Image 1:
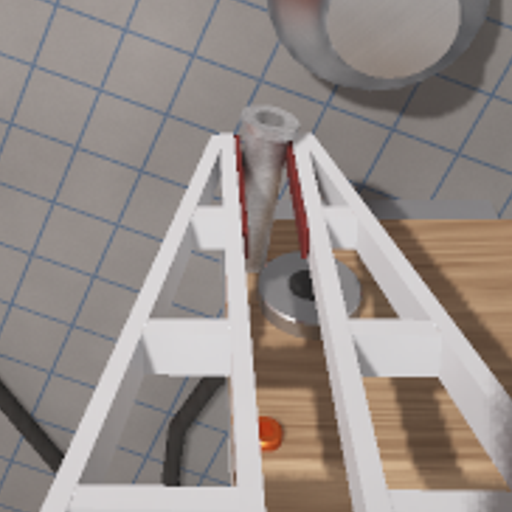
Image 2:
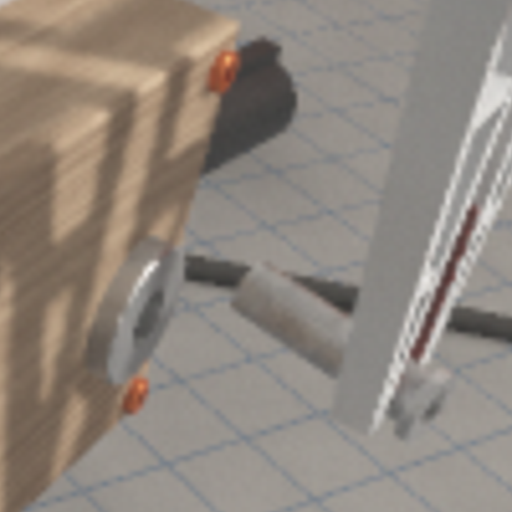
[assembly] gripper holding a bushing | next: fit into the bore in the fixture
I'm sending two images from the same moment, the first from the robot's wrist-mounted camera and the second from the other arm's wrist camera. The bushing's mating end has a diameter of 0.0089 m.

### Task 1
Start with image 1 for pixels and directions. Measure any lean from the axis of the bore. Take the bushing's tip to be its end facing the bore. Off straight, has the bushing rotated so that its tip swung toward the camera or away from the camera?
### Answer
Toward the camera
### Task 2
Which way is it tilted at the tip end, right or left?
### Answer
left
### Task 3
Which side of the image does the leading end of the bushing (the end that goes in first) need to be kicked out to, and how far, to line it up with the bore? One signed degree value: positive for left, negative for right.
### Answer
-9°
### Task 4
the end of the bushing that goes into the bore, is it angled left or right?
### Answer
left
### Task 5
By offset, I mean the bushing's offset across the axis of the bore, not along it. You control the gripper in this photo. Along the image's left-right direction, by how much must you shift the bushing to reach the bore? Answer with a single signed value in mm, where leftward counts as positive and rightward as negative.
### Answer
-14.0 mm
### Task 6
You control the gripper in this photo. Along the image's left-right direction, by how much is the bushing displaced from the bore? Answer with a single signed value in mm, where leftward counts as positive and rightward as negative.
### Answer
+14.0 mm
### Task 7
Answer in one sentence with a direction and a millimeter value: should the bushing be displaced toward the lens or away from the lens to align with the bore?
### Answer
It should be displaced 4.7 mm away from the lens.
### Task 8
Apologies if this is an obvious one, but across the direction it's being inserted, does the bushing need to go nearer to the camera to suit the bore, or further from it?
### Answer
further
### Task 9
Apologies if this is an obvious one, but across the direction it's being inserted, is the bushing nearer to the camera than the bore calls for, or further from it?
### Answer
nearer
